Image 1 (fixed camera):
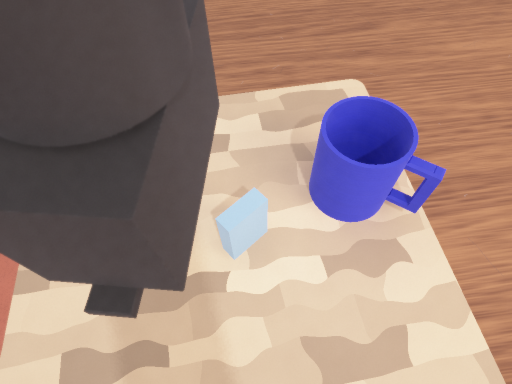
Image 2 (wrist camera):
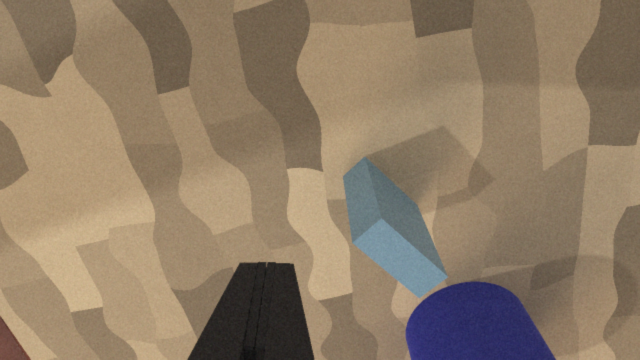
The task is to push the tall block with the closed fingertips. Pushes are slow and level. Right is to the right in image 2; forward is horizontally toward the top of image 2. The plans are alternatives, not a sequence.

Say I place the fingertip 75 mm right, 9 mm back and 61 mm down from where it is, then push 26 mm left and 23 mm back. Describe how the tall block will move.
It starts to tip over.

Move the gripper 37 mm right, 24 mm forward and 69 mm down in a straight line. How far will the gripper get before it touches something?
All the way

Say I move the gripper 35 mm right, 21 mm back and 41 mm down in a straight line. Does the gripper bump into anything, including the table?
No

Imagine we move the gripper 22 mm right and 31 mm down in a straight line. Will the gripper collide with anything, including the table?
No
